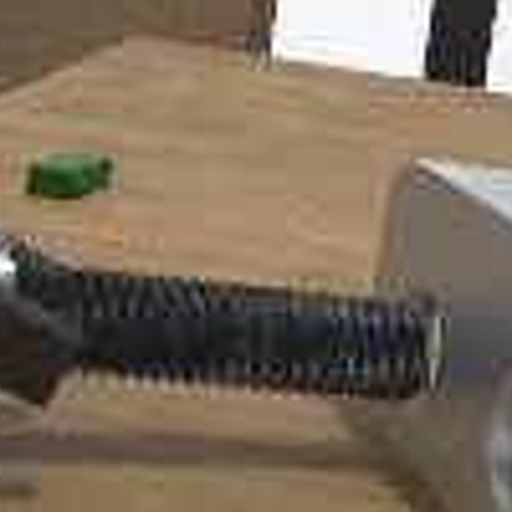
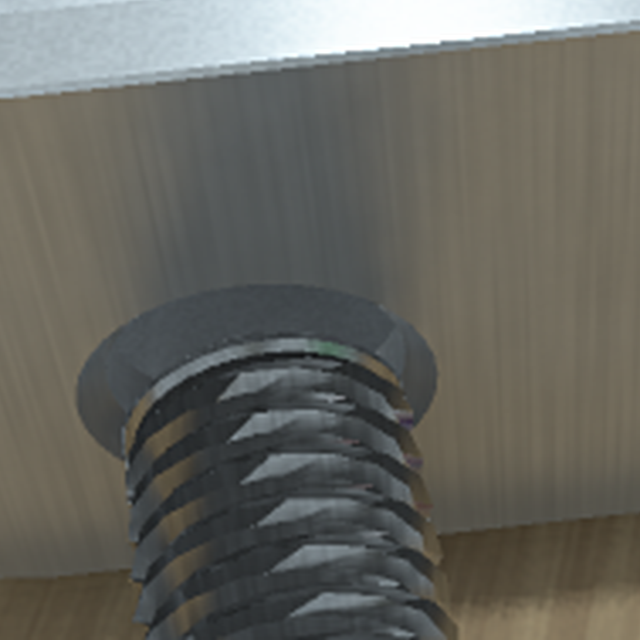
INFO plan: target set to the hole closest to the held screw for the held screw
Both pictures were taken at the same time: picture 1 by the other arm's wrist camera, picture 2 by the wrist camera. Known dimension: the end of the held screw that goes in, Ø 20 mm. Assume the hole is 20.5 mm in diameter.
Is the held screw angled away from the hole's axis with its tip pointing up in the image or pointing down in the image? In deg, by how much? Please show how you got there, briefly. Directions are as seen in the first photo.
Tip at (411, 353)
50 mm back along its center line: (159, 328)
If it were straight, that would be at (153, 334)
The difference has a component of 6.5 px up in the image
At about 5.51 px/mm, that's 6.5 / 5.51 = 1.2 mm
Its rear end leans asin(1.2 / 50) = 1° that way, so its tip points down in the image
Answer: down, 1°
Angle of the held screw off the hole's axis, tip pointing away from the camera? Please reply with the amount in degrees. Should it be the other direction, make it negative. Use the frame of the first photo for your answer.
5
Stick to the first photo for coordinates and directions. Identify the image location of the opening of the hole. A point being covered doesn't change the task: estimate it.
(417, 346)
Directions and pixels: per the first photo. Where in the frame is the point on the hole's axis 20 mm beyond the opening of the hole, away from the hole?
(316, 338)
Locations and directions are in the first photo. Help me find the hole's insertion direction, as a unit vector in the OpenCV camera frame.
[0.97, 0.04, 0.23]
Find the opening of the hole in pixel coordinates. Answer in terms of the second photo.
(258, 392)
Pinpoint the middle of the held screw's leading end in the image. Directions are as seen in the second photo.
(265, 415)
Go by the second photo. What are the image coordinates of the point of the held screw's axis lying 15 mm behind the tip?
(293, 618)
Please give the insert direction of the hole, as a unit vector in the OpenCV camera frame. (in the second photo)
[-0.08, -0.67, 0.74]
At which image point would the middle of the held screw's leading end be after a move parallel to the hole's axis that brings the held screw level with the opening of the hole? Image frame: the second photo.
(264, 403)
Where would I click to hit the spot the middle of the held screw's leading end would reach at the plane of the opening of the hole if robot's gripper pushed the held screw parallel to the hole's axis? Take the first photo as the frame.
(416, 353)
